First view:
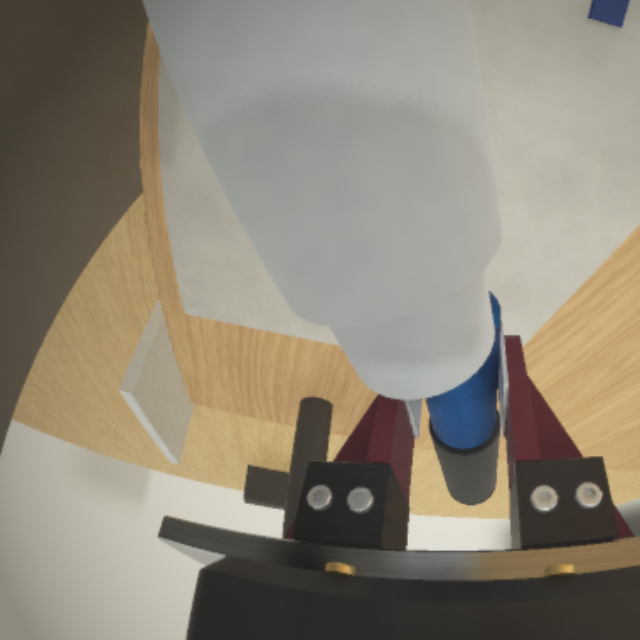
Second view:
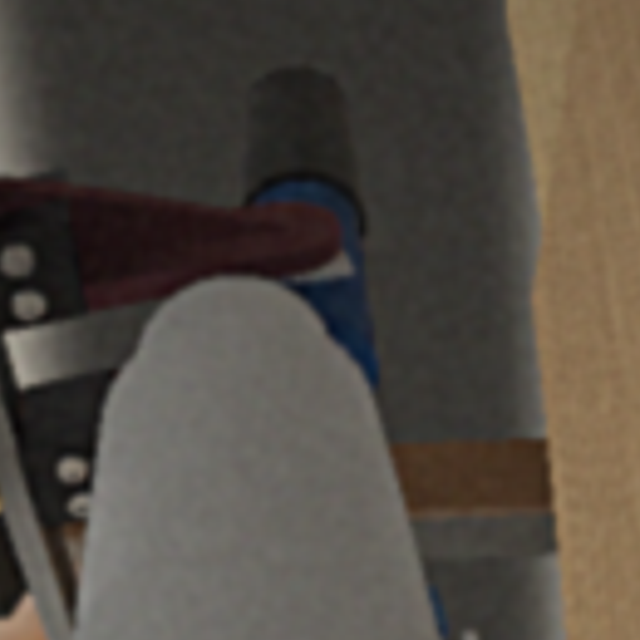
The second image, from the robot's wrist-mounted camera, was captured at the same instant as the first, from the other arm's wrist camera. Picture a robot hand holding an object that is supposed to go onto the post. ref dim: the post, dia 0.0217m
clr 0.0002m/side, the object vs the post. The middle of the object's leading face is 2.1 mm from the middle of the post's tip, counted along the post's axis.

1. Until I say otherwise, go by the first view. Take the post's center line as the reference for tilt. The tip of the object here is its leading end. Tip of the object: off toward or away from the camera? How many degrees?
Toward, 5°
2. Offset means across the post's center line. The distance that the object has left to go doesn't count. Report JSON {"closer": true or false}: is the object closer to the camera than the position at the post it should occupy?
{"closer": true}
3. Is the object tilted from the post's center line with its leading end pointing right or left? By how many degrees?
Right, 6°
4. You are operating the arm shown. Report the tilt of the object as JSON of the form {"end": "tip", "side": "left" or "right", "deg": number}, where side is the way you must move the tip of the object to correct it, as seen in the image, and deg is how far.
{"end": "tip", "side": "left", "deg": 6}
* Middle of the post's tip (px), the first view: (451, 306)
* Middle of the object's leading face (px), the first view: (422, 339)
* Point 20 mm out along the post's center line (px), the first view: (443, 230)
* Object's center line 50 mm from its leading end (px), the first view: (331, 76)
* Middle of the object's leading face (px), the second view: (234, 365)
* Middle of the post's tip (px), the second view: (309, 382)
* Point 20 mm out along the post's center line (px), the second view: (312, 461)
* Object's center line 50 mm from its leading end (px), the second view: (248, 558)
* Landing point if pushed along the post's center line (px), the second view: (234, 358)
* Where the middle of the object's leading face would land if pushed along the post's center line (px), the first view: (423, 346)
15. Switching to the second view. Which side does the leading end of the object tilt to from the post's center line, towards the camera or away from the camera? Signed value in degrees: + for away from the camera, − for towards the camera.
+7
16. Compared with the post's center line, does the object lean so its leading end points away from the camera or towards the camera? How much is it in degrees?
Away, 7°
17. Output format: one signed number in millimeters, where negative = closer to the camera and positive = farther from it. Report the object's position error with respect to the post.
-4.4
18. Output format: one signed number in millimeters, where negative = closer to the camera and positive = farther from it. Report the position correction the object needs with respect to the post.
4.4
